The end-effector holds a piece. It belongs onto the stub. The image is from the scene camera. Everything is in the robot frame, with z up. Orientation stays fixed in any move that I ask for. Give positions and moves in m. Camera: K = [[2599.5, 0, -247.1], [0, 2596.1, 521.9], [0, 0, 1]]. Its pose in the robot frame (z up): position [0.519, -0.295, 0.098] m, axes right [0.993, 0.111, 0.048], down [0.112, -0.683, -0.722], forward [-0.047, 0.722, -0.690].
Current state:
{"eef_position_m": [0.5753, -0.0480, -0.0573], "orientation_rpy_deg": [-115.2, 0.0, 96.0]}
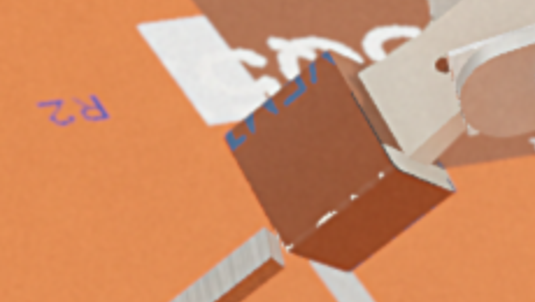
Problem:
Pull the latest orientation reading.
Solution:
[-115.2, 0.0, 96.0]
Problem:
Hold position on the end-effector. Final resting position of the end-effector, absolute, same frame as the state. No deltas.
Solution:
[0.5753, -0.0480, -0.0573]
